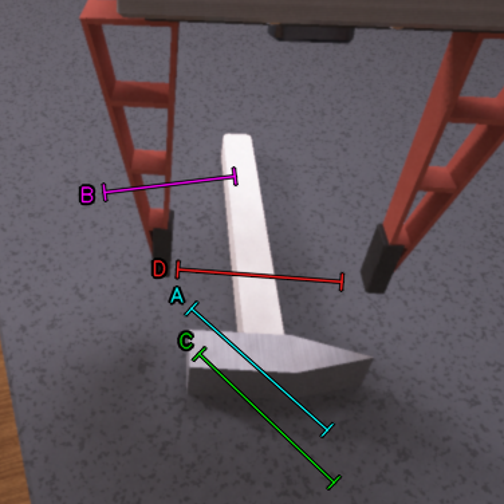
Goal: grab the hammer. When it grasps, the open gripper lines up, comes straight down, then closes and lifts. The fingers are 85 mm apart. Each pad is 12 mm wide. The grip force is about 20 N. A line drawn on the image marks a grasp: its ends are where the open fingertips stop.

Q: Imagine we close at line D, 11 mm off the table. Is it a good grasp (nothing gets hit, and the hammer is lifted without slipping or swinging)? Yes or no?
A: Yes
